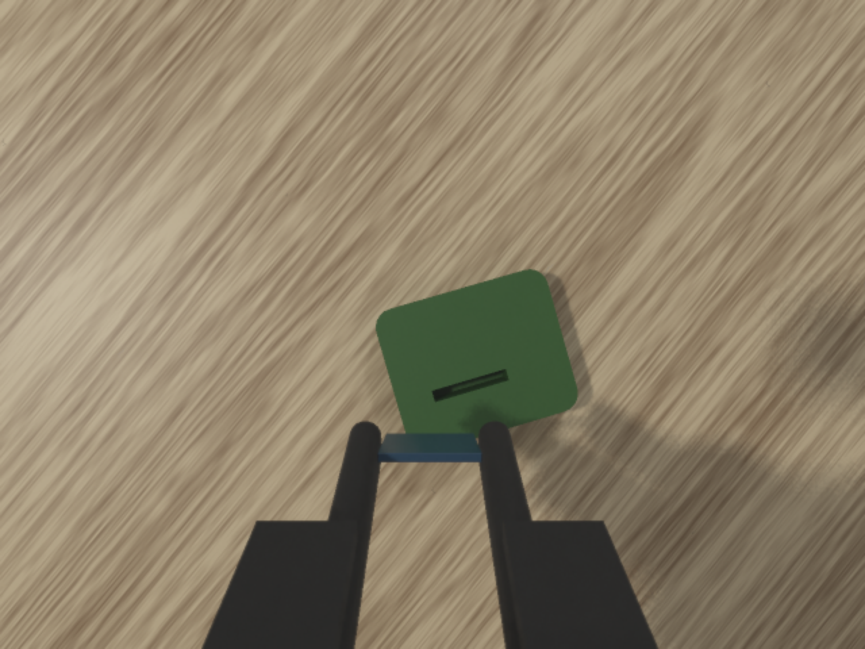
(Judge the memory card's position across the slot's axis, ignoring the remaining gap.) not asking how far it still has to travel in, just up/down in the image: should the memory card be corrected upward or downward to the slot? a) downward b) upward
b
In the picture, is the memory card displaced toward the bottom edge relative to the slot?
Yes
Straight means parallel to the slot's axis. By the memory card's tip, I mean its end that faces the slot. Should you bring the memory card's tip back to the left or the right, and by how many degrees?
The left, 3.5°
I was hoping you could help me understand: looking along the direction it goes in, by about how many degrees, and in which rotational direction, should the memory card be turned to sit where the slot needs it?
16.2° counterclockwise
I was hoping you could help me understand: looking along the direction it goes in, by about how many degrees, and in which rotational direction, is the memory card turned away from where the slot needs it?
16.2° clockwise
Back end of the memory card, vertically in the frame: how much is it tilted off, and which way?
1.8°, up
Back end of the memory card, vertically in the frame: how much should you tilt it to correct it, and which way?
1.8°, down
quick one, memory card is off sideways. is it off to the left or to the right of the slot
to the left
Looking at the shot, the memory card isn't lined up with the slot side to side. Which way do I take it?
Right
